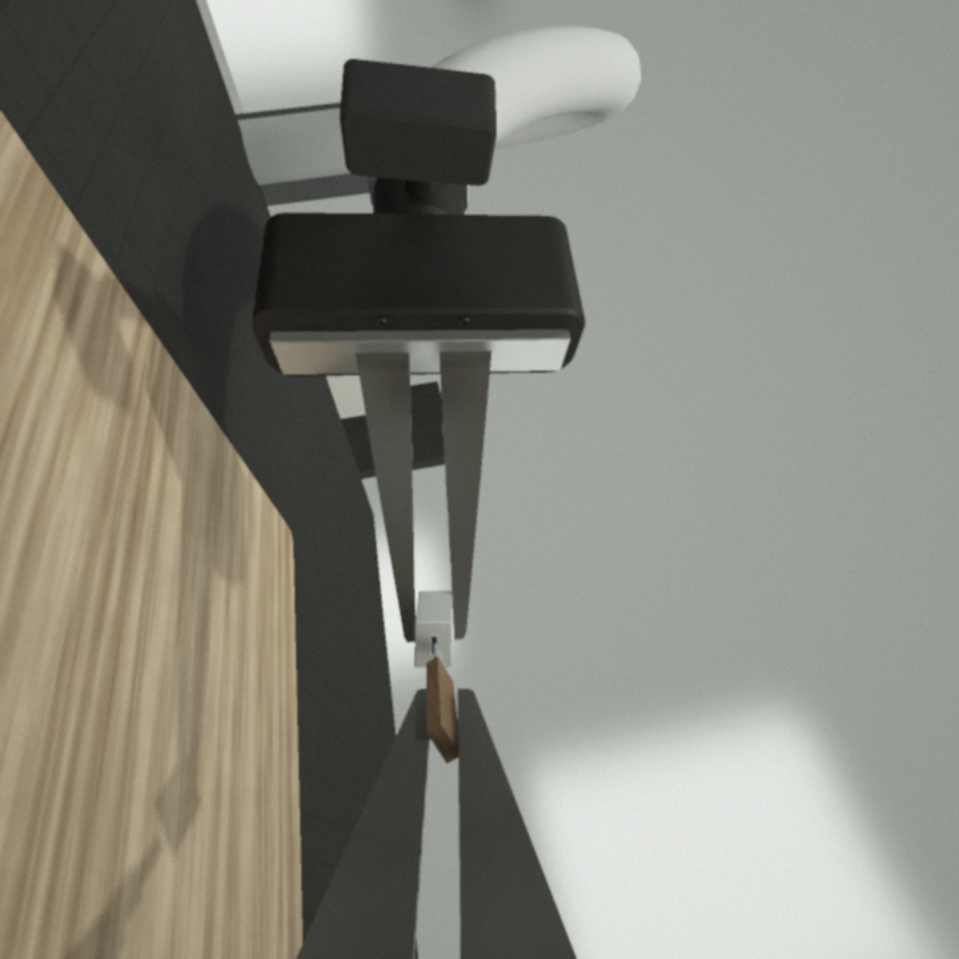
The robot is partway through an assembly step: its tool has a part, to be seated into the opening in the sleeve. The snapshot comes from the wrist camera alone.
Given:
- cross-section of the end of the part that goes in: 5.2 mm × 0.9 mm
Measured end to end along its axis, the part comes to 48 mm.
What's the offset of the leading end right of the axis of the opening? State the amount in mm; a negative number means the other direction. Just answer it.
+1.7

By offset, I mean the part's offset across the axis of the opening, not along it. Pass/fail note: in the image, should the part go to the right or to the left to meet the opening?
To the left

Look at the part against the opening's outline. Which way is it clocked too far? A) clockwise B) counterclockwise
B

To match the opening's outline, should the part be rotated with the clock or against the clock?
with

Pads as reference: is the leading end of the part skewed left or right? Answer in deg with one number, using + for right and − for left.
-3

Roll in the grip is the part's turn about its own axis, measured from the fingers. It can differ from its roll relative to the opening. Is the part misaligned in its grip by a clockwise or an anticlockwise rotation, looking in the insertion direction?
Anticlockwise

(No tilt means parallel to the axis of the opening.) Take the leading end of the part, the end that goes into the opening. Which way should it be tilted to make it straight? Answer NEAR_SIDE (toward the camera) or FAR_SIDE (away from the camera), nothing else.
NEAR_SIDE

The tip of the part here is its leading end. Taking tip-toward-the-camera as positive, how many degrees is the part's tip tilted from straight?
-4 degrees
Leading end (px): (438, 650)
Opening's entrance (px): (433, 645)
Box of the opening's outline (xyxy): [430, 637, 436, 654]
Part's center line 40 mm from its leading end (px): (442, 724)
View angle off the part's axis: 25 degrees
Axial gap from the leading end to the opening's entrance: 2.6 mm
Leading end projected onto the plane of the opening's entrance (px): (438, 645)
